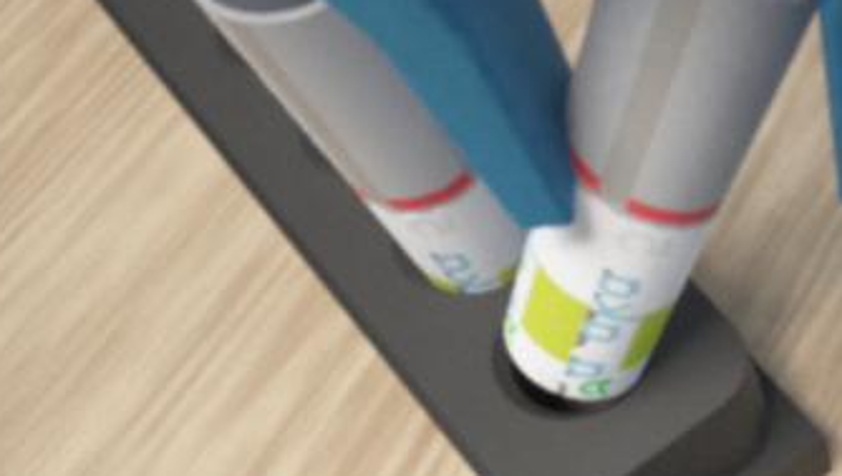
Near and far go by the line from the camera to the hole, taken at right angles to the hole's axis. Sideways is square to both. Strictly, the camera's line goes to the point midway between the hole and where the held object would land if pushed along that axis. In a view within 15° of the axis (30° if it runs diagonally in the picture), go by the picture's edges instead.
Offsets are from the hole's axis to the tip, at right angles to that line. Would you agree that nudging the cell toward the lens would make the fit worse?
Yes
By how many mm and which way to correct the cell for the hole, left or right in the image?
0.7 mm left
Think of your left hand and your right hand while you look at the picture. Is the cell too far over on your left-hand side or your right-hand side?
It's too far over on the right-hand side.
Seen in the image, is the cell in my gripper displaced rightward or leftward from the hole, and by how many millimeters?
Rightward, 0.7 mm
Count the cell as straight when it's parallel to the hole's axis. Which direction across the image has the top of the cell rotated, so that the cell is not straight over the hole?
Right
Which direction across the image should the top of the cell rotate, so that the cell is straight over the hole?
Left
